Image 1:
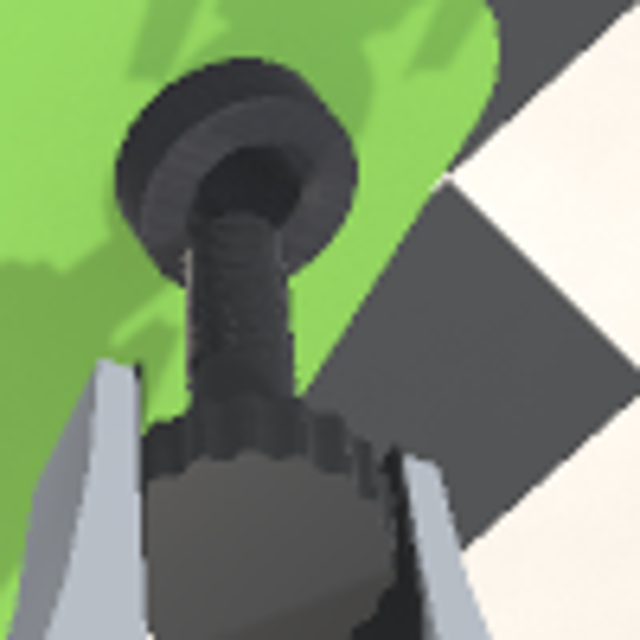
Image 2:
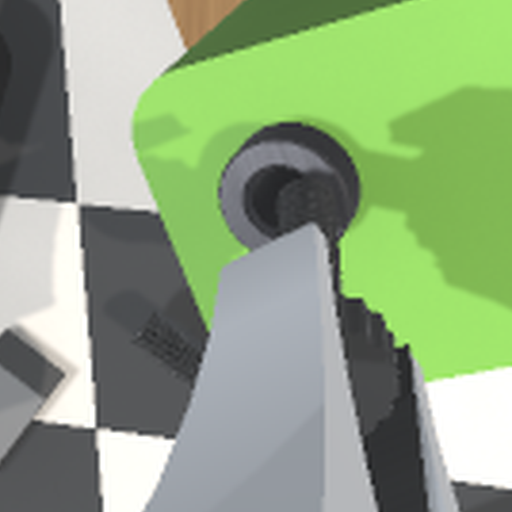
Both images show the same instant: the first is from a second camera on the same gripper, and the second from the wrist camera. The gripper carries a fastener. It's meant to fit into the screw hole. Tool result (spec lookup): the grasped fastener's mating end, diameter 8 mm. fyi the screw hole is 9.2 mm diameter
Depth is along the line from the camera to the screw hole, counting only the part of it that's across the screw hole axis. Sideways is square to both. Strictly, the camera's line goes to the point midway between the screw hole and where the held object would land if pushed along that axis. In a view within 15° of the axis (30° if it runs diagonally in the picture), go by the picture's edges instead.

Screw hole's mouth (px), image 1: [253, 201]
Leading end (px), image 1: [235, 252]
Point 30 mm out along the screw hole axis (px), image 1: [422, 435]
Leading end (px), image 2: [306, 201]
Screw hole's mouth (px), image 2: [282, 203]
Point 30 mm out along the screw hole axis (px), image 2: [209, 307]
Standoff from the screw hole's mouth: 1.4 mm
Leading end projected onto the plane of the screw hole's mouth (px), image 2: [309, 197]
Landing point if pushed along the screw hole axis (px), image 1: [228, 242]

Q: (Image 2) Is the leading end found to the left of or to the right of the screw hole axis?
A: Right

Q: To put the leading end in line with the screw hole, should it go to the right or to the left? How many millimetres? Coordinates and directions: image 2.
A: 3.6 mm left

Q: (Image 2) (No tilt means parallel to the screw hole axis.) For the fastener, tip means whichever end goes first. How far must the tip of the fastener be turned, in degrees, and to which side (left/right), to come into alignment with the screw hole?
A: 16 degrees, right

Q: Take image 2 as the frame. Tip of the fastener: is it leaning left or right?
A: Left.

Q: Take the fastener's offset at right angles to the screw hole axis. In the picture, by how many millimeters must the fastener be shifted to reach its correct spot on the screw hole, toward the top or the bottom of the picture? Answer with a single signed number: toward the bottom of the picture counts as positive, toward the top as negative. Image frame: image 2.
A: +1.4 mm

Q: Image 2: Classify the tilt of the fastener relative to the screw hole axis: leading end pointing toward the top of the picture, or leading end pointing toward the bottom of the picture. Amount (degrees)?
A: 12 degrees up
